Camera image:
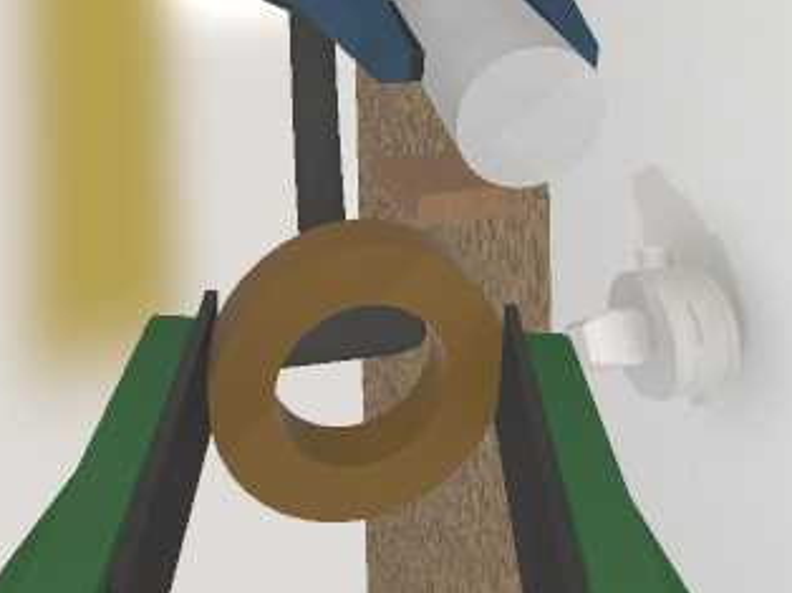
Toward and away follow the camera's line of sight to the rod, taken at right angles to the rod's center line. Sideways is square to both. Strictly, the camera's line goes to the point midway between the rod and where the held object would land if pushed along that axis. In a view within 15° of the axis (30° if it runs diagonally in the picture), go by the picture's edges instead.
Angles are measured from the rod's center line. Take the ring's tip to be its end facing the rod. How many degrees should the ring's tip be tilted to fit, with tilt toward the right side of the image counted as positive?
5°
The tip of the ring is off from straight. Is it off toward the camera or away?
away
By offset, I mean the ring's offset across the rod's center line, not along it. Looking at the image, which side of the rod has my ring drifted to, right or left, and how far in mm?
Left, 28.7 mm
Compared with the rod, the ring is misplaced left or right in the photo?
Left
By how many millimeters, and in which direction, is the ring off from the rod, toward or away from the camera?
13.3 mm away from the camera
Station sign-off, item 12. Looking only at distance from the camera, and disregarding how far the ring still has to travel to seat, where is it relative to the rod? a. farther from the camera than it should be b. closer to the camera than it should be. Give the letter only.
a
